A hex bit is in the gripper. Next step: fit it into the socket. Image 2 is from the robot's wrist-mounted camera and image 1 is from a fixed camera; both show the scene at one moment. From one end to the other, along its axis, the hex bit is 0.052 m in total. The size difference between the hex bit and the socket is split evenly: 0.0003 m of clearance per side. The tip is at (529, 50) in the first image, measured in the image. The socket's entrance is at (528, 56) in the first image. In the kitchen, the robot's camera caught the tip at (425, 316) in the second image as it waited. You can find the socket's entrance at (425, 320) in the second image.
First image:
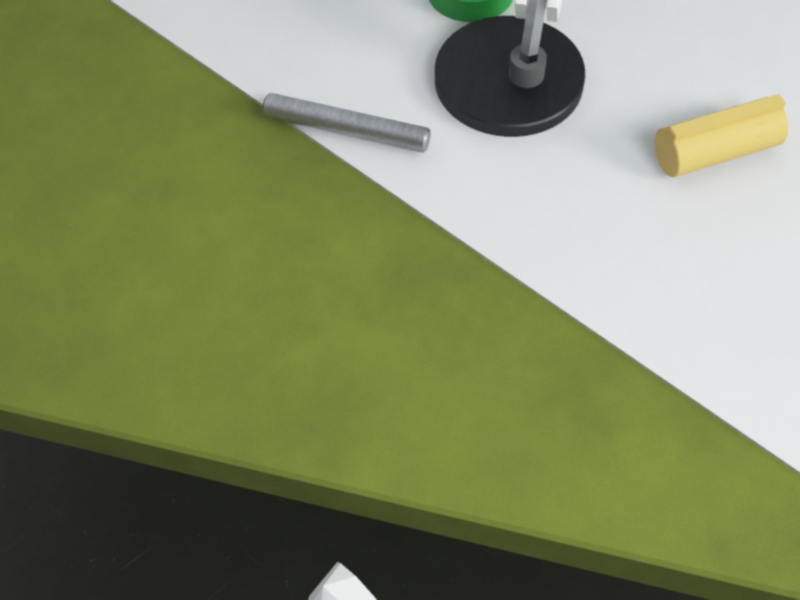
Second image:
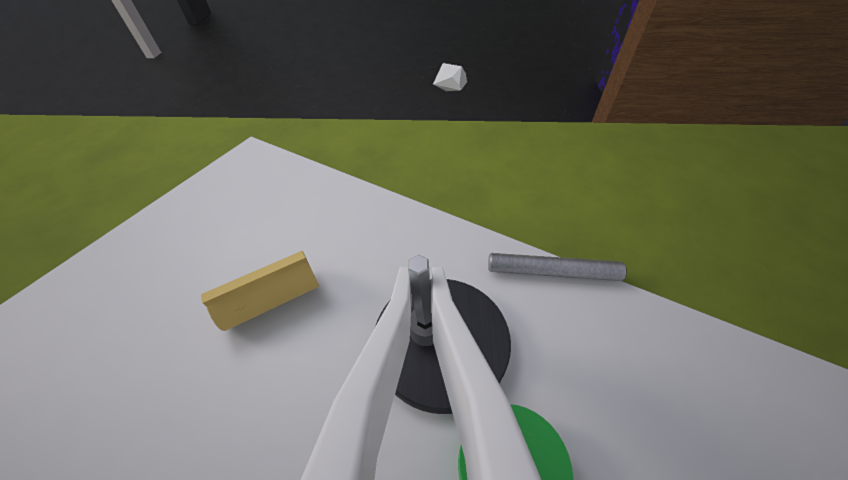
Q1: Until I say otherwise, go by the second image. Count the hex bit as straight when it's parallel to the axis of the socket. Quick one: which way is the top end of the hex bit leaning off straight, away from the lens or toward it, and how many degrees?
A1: Toward the lens, 2°

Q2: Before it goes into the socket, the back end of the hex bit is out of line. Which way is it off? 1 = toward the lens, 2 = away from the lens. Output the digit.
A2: 1

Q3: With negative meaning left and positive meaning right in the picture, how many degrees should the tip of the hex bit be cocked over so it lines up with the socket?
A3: -2°

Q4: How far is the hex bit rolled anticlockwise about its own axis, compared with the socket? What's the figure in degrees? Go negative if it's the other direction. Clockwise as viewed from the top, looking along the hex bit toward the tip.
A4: 1

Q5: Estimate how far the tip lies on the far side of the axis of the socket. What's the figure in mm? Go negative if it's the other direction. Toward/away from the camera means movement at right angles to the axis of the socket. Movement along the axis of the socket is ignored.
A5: 0.0
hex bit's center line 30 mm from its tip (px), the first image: (537, 3)
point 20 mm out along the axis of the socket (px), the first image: (531, 27)
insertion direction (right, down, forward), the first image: [0.02, 0.53, 0.85]
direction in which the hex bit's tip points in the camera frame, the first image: [-0.03, 0.56, 0.83]
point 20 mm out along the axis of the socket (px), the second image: (424, 302)
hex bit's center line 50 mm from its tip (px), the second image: (418, 265)
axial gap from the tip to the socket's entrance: 4.5 mm
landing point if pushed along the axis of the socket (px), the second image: (425, 320)
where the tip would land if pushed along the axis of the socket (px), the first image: (528, 56)
